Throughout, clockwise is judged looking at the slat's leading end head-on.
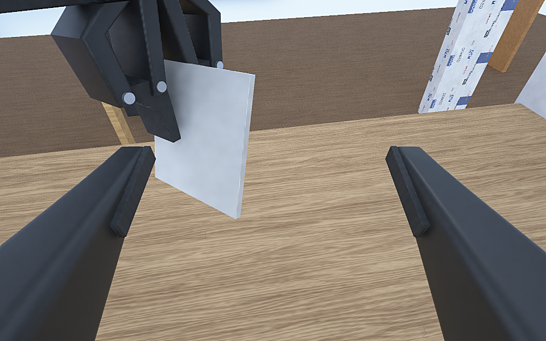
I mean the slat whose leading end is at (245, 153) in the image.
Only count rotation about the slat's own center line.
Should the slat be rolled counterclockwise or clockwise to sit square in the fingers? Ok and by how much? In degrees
Counterclockwise, 18°
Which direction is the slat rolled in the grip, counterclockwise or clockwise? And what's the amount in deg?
Clockwise, 18°
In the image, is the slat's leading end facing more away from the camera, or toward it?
Toward
